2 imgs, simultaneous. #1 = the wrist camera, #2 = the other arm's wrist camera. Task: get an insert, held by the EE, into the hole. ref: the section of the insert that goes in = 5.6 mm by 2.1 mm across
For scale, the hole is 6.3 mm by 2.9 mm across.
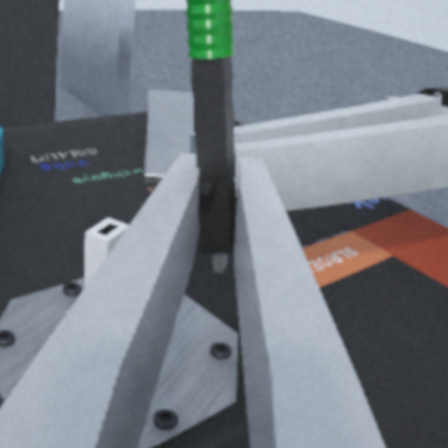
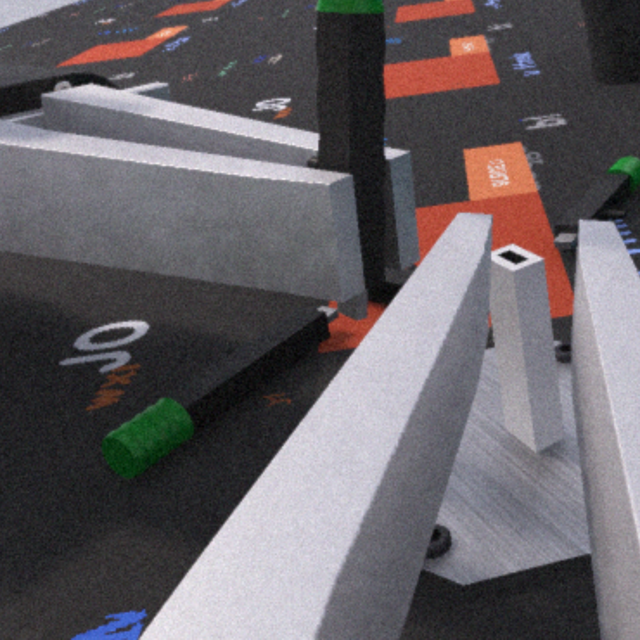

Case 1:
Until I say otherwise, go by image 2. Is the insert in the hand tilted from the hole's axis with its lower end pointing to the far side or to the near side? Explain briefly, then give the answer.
If it were straight, the insert would be seen about 65° from end-on
It's seen about 68° from end-on
Its top leans 68 - 65 = 3° to the far side, so its lower end points to the near side
Final answer: near side

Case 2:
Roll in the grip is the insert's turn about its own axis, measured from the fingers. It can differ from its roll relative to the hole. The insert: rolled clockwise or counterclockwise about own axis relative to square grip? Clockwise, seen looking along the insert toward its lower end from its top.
clockwise

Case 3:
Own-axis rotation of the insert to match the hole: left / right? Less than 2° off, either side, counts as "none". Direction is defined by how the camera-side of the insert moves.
left

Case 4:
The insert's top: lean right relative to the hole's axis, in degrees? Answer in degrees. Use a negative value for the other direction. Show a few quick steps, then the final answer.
Lower end at (352, 315)
50 mm back along its center line: (350, 19)
If it were straight, that would be at (299, 24)
The difference has a component of 49.4 px right
At about 6.45 px/mm, that's 49.4 / 6.45 = 7.7 mm
Its top leans asin(7.7 / 50) = 9° that way, so its lower end points left
Final answer: 9

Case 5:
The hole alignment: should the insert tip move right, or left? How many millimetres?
29.7 mm right

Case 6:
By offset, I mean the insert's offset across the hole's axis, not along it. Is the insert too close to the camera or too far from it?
Too close

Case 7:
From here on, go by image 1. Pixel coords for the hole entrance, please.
(107, 229)

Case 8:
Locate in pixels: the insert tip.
(220, 267)

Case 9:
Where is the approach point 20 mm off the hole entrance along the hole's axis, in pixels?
(110, 160)

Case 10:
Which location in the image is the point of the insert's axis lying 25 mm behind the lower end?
(216, 170)

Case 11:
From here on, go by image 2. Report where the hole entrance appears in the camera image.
(512, 257)

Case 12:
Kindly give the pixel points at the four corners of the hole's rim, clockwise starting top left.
(497, 254), (509, 250), (528, 259), (515, 264)

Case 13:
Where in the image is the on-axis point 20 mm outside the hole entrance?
(499, 156)

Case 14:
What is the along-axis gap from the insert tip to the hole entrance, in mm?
0.7

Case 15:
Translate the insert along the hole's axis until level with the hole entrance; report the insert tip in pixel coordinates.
(352, 318)

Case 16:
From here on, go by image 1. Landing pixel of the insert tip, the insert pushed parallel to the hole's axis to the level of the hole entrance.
(220, 269)
